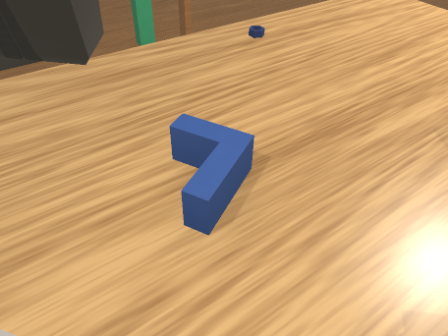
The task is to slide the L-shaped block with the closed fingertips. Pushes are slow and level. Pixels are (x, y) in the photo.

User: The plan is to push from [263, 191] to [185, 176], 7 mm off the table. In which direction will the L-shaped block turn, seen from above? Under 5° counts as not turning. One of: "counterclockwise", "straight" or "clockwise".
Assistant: clockwise
